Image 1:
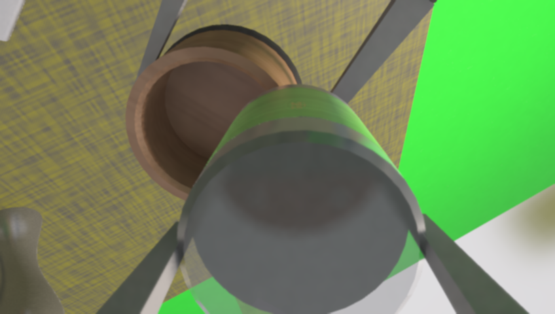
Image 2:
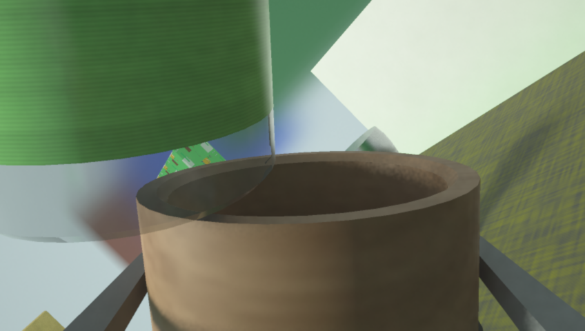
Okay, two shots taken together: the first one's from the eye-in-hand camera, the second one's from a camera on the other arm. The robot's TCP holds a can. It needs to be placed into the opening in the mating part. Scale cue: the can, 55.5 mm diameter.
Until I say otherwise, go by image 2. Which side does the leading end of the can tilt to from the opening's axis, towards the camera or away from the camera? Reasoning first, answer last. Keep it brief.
If it were straight, the can would be seen about 81° from end-on
It's seen about 70° from end-on
Its tail end leans 81 - 70 = 11° towards the camera, so its leading end points away from the camera
So: away
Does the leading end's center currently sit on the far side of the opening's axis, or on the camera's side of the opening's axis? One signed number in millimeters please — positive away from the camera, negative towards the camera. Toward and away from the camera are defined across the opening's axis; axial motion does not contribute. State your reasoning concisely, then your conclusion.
Image 2: leading end at [130, 174], opening at [304, 175]
Image 1: leading end at [296, 153], opening at [209, 134]
Let g be the gap along the axis, d the offset away from image 2's camera, and s the offset to the right in image 2
s ≈ -35.2 mm
In image 2 it looks 2.1 mm out along the axis: 0.98 g + 0.19 d + 0.03 s = 2.1
In image 1 it looks -11.0 mm out along the axis: 0.47 g + 0.87 d + 0.16 s = -11.0
Solving: g = 4.9 mm, d = -8.8 mm
So: -8.8
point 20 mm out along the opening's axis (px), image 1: [197, 156]
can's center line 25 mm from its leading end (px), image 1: [296, 173]
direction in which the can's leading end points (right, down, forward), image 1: [0.04, -0.29, 0.96]
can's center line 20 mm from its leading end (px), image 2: [112, 67]
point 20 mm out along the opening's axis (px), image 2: [299, 83]
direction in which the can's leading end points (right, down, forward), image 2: [0.03, 0.93, 0.36]
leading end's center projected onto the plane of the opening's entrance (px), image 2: [134, 199]
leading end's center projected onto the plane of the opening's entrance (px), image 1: [296, 148]
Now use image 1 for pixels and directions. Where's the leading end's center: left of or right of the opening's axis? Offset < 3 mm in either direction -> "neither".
right
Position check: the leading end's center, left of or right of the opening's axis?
right
